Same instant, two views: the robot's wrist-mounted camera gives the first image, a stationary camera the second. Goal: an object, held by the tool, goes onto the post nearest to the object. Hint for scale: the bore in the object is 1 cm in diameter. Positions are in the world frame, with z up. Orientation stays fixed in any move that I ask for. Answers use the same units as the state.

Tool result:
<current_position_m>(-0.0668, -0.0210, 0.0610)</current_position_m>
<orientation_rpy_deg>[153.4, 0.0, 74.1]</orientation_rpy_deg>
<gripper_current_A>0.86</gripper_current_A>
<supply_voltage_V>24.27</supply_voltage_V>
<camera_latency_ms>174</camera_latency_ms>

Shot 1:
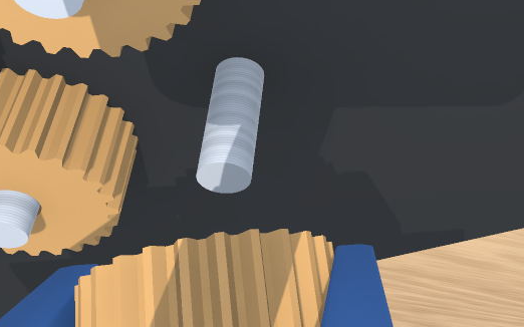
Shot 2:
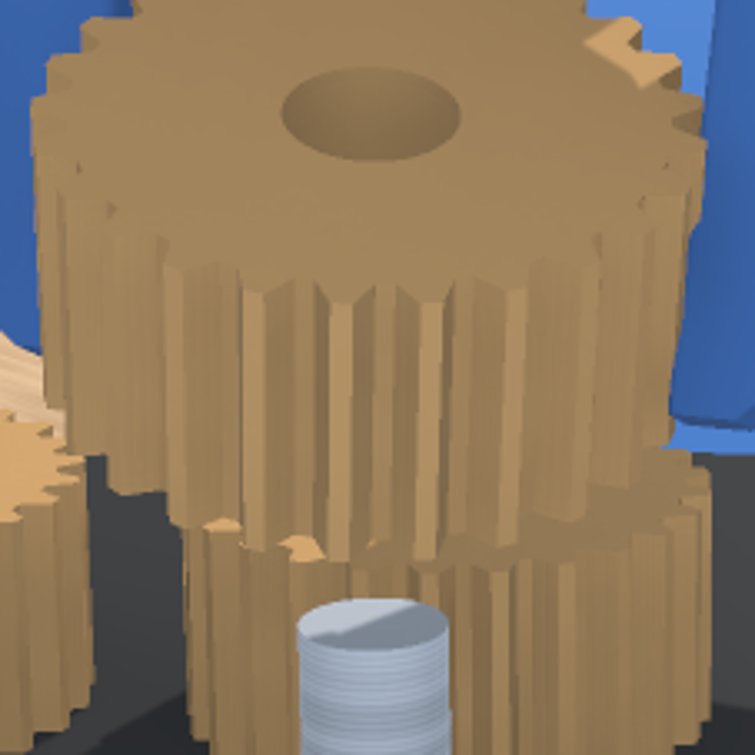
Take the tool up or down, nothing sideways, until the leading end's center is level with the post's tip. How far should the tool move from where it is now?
(0.0000, 0.0000, -0.0162)
